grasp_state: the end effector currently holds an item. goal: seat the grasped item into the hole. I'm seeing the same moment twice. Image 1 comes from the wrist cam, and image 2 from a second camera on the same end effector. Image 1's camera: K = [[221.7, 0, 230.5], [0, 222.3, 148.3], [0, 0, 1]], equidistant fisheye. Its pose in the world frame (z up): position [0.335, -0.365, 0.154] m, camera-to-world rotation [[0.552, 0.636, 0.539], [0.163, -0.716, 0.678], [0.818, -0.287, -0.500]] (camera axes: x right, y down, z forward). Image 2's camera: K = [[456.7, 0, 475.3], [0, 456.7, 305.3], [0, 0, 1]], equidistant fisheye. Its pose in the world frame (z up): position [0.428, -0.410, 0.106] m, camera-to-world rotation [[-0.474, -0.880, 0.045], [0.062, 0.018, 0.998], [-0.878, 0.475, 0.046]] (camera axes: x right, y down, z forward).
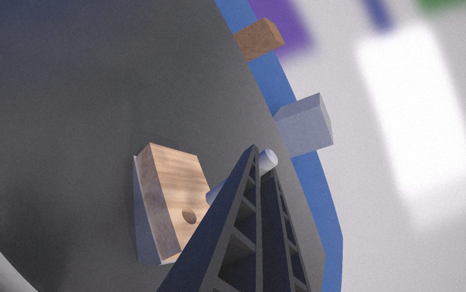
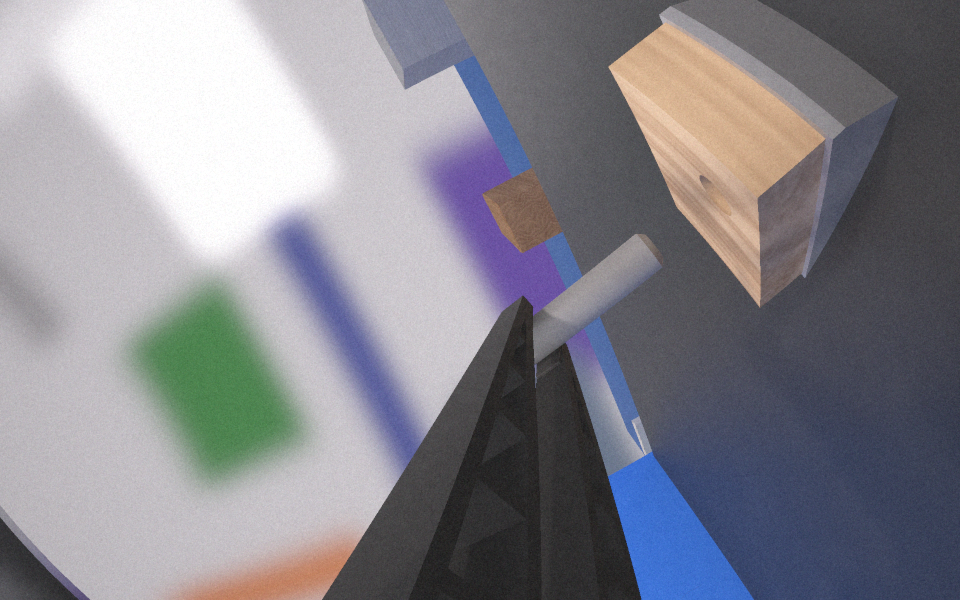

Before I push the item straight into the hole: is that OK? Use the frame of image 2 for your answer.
Yes. It's lined up and straight, so push it straight in.
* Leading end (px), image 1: x=210, y=201
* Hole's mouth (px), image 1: x=189, y=215
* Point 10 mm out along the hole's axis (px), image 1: x=198, y=209
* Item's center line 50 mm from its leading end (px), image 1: x=272, y=156
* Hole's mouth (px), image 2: x=715, y=195
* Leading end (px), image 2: x=654, y=246
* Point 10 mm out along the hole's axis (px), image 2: x=686, y=218
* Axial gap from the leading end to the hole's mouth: 21.3 mm
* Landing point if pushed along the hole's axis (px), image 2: x=715, y=196
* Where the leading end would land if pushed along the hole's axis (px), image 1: x=189, y=215
